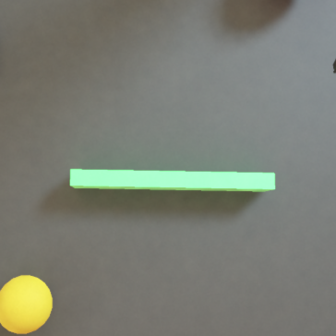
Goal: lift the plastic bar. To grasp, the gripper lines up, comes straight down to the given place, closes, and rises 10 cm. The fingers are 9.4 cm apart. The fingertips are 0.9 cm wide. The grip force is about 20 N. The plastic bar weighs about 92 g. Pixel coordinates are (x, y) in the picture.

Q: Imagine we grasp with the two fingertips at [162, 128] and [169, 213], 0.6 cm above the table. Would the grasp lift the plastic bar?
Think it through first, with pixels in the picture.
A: Way in: clear.
The fingers overlap it by 2.4 cm from their tips.
Width at the pads: 1.6 cm
Once gripped, the pads press on it head-on.
Weight: about 92 g
Center of mass: [170, 180], 0.4 cm horizontally from the middle of where it's gripped
The pads can hold that.
Answer: Yes.
